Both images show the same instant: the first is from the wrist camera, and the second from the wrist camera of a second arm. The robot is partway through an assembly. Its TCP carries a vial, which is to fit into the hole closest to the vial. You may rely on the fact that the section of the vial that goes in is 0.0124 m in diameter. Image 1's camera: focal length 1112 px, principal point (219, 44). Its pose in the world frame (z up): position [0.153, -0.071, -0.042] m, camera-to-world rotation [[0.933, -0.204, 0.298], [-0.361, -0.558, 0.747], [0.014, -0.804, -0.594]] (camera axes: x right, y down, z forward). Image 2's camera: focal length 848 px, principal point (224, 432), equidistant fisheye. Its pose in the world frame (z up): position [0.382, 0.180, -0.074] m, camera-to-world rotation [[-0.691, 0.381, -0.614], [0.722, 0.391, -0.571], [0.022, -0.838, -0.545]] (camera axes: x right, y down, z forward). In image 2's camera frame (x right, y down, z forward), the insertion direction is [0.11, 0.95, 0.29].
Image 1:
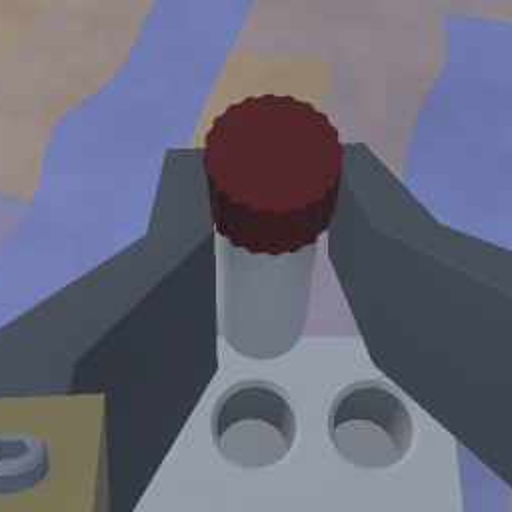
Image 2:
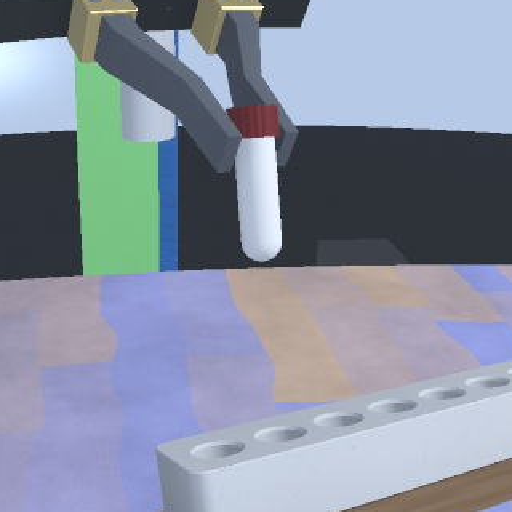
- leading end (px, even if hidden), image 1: (260, 332)
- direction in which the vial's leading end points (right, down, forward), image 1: [0.00, 0.62, 0.78]
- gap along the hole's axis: 5.43 cm
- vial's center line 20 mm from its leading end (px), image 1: (265, 267)
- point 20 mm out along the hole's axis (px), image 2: (274, 372)
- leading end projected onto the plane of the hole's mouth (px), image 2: (280, 430)
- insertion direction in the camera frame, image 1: [-0.01, 0.58, 0.81]
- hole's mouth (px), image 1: (256, 424)
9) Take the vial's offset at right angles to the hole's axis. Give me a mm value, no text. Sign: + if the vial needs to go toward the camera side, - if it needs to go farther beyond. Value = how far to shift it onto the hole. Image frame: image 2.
3.7
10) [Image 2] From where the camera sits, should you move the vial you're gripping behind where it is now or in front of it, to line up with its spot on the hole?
In front
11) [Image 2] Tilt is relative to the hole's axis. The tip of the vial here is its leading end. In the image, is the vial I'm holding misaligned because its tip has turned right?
No
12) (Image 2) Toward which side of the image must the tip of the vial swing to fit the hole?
Right
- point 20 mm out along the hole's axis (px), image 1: (261, 388)
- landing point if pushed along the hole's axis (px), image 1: (247, 442)
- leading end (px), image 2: (262, 260)
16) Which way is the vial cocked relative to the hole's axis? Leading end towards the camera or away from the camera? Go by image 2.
away
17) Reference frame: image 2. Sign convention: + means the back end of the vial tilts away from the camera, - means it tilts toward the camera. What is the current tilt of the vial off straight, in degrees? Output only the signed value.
-2
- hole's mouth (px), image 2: (280, 433)
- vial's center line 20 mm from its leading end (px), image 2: (258, 196)
